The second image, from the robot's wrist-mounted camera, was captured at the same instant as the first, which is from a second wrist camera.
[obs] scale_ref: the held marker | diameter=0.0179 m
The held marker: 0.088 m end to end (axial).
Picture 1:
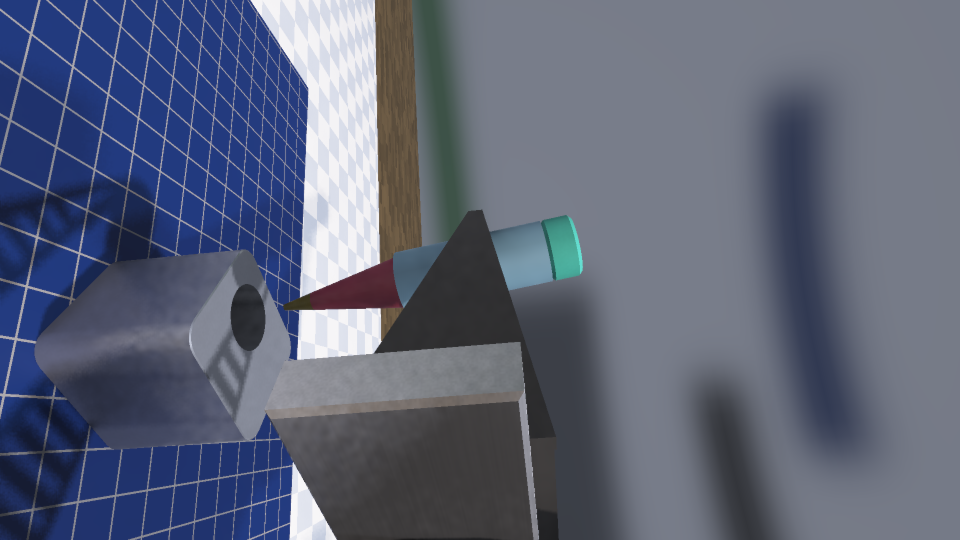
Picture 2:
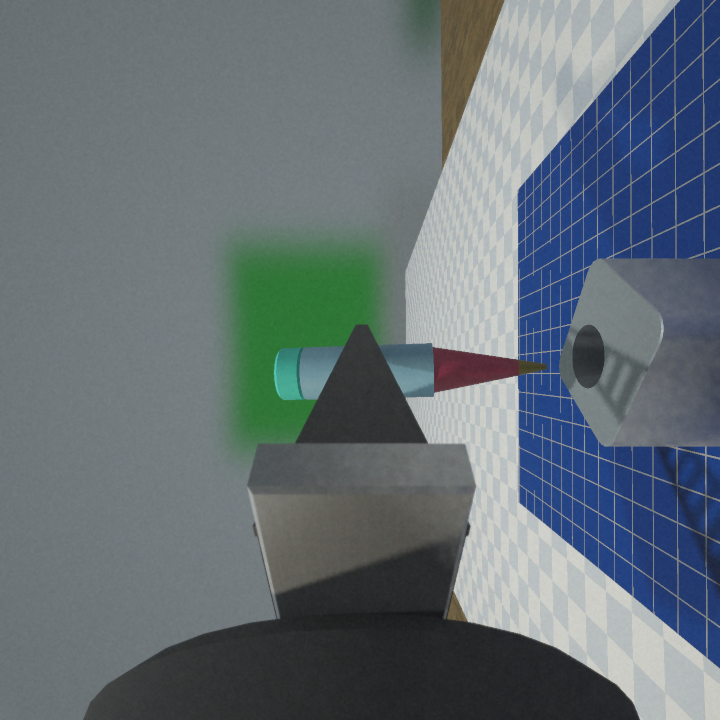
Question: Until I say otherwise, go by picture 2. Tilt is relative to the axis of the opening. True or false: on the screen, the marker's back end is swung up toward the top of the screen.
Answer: False

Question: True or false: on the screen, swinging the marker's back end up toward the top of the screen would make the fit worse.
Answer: False

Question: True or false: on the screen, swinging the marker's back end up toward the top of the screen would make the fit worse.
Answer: False

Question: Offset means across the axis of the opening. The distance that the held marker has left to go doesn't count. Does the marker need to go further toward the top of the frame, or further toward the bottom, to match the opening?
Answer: Further toward the top

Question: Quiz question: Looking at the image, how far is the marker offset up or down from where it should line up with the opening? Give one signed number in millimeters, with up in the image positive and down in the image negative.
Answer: -3.3 mm

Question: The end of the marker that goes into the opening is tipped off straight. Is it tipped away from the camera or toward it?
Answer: toward

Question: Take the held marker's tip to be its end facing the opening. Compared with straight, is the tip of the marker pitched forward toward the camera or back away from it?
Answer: The tip is pitched forward toward the camera.

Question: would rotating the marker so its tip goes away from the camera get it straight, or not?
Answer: yes

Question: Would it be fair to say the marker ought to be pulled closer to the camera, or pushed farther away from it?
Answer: pulled

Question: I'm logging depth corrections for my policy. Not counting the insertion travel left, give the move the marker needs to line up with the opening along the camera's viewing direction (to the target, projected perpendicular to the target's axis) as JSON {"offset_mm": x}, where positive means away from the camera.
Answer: {"offset_mm": -1.2}
